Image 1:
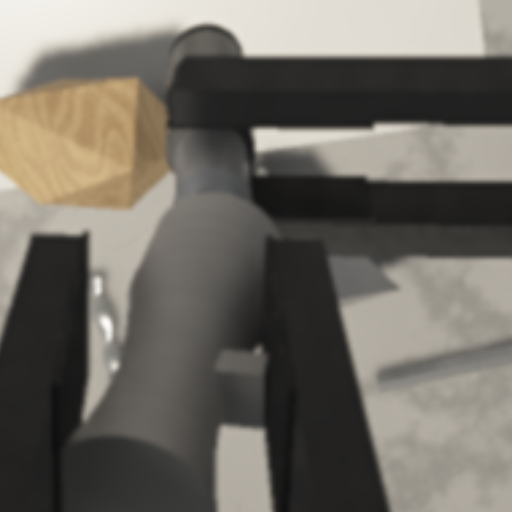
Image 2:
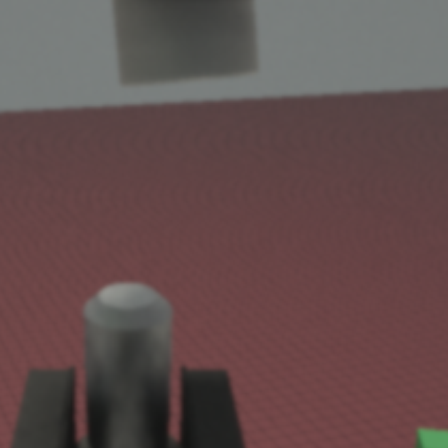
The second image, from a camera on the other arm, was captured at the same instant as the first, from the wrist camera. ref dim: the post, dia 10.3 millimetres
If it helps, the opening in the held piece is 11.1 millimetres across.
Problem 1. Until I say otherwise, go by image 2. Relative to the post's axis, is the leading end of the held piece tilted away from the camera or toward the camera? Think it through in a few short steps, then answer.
If it were straight, the held piece would be seen about 77° from end-on
It's seen about 89° from end-on
Its rear end leans 89 - 77 = 12° away from the camera, so its leading end points toward the camera
Final answer: toward
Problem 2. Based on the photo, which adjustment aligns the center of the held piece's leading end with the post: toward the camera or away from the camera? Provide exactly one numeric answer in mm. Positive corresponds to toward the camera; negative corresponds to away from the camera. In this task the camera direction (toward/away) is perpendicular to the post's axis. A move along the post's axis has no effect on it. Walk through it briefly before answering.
Image 2: leading end at (189, 80), post at (128, 295)
Image 1: leading end at (218, 249), post at (213, 209)
Let g be the gap along the axis, d the offset away from image 2's camera, and s the offset to the right in image 2
s ≈ 6.5 mm
In image 2 it looks 22.6 mm out along the axis: 0.9 g + 0.43 d - 0.01 s = 22.6
In image 1 it looks 0.4 mm across the axis (right is positive): -1.0 d + 0.05 s = 0.4
Solving: g = 25.2 mm, d = -0.1 mm
Final answer: -0.1
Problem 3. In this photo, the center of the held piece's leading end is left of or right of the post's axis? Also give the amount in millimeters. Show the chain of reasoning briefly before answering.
Leading end at (189, 80), post at (128, 295)
Gap along the axis ≈ 25.1 mm
Pushed straight on, it lands at (184, 296)
Its miss has a component of 56.1 px right
Scale that way ≈ 8.67 px/mm
Offset = 56.1 / 8.67 = 6.5 mm
Final answer: 6.5 mm right
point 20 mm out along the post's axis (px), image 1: (216, 280)
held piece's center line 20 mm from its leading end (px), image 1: (180, 359)
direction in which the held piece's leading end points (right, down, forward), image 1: [0.20, -0.40, 0.89]
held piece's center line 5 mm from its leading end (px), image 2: (185, 31)
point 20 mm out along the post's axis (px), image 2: (128, 126)
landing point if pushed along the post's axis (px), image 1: (214, 164)
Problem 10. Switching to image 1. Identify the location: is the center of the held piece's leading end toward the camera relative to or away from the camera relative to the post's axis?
toward
